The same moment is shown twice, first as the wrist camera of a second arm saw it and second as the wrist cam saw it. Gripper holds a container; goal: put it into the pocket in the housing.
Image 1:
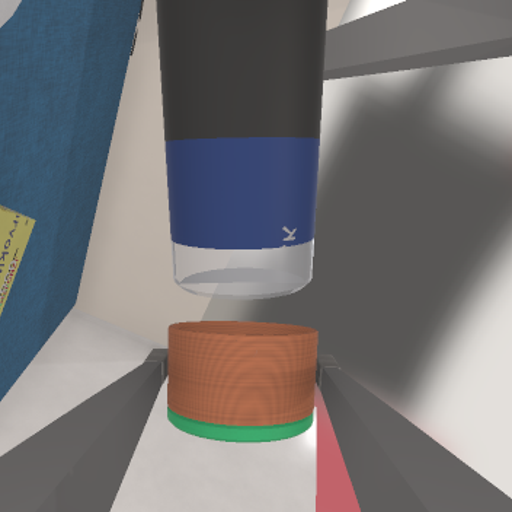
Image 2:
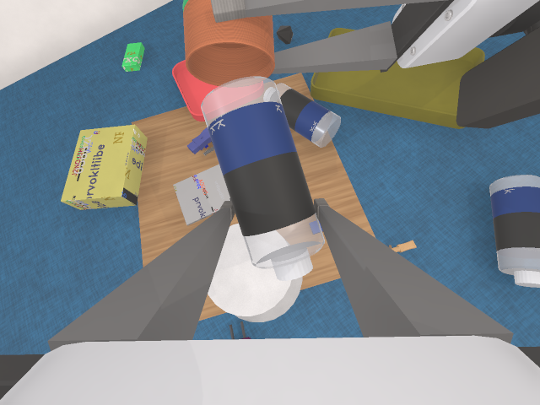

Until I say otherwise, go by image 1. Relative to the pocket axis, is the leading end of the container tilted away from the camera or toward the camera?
away
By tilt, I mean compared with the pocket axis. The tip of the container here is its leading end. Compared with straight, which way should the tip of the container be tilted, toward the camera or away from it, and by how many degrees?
Toward the camera, 14.9°
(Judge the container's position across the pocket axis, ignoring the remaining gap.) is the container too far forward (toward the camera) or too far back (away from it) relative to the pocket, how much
too far forward, 3.1 mm
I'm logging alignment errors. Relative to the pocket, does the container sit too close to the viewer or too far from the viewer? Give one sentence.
It sits too close to the viewer.
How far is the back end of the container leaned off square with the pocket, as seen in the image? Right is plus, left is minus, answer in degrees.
-2.0°
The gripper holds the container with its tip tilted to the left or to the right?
The tip is tilted to the right.
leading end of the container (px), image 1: [242, 281]
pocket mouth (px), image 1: [242, 327]
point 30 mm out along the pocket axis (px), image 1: [245, 240]
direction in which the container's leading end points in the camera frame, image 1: [0.01, 0.92, 0.38]
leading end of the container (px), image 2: [238, 95]
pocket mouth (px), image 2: [231, 68]
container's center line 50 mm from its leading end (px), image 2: [263, 174]
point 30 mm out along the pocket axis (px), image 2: [233, 118]
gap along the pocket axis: 0.0159 m
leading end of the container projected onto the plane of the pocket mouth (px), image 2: [236, 68]
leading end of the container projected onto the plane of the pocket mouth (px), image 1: [240, 327]
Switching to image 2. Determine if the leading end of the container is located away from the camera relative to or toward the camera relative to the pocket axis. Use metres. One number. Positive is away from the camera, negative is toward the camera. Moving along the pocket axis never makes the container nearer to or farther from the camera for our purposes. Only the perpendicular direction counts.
0.0005
